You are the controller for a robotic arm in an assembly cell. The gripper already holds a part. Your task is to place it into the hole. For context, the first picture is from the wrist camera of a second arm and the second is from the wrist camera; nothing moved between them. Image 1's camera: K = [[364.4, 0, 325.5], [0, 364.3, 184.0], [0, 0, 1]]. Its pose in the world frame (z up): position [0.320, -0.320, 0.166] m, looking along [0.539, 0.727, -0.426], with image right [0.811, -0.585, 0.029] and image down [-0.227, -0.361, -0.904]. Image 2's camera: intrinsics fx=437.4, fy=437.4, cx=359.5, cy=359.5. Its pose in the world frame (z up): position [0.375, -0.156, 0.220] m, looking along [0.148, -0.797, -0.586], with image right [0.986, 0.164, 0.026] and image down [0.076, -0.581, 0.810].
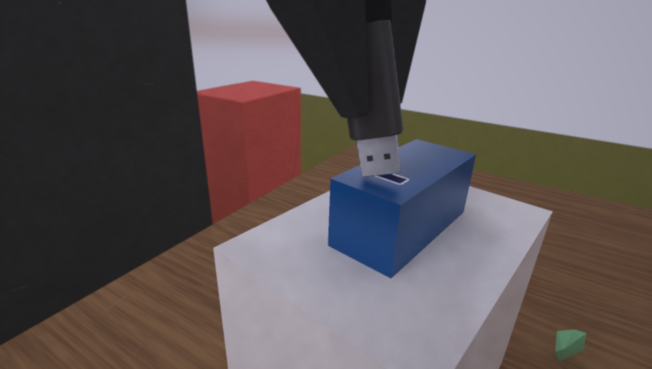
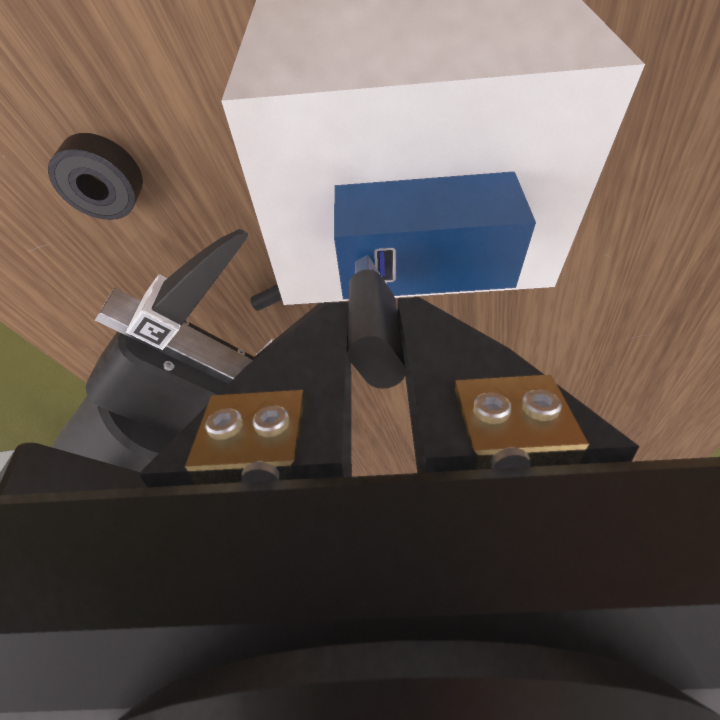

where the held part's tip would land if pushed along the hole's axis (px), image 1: (380,180)
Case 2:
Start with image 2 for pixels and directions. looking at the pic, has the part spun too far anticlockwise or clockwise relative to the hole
anticlockwise
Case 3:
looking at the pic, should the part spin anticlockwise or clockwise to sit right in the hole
clockwise
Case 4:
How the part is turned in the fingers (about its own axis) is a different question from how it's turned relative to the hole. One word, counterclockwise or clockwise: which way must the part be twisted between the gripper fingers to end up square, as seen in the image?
clockwise
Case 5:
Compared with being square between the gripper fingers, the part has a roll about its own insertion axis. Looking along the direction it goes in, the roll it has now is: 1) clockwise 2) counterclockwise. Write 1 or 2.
2
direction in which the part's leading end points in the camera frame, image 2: [-0.01, -0.63, 0.78]
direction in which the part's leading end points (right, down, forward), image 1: [0.17, 0.95, 0.25]
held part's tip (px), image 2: (371,273)
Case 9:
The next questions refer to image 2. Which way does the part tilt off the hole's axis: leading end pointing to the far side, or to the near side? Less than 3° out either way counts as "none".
far side
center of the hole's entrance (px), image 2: (385,265)
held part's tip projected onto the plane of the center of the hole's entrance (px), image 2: (371,267)
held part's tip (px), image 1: (381,173)
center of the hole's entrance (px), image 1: (387,176)
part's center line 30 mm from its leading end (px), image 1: (368,75)
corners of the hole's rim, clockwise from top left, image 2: (376,250), (392,249), (393,279), (378,280)
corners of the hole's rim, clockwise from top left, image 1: (367,173), (375,169), (407,179), (399,183)
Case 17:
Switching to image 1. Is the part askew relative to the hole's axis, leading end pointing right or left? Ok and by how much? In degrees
right, 13°
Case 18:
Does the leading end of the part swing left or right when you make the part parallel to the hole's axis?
left
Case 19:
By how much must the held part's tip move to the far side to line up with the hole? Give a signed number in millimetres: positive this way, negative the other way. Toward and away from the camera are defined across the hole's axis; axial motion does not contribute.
4.0
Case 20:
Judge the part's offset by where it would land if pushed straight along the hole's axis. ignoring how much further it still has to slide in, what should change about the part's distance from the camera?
make it farther
